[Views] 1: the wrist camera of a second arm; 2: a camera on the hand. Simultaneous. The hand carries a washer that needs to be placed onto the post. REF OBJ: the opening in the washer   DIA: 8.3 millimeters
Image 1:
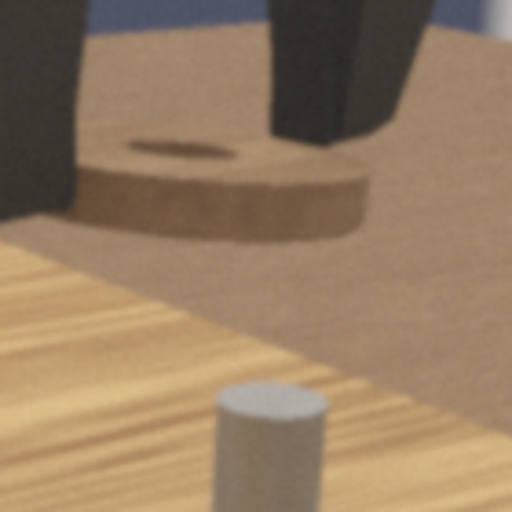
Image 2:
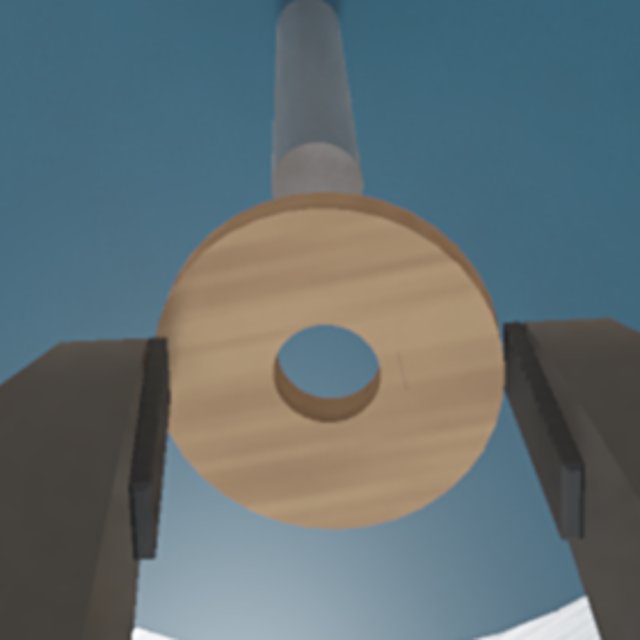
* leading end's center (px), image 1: (177, 205)
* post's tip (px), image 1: (272, 399)
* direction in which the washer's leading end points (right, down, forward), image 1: [-0.09, 0.97, 0.23]
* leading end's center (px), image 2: (329, 350)
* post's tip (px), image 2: (317, 186)
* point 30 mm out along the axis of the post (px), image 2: (325, 337)
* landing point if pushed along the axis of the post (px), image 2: (325, 288)
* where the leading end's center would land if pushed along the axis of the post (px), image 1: (169, 369)

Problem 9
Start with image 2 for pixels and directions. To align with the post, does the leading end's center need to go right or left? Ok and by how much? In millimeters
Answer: left, 0.2 mm

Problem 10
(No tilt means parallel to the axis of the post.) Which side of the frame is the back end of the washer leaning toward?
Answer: Left

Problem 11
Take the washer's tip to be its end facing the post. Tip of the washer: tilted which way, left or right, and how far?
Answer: 5° to the right

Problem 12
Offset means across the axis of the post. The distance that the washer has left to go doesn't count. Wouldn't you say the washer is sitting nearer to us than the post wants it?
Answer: No
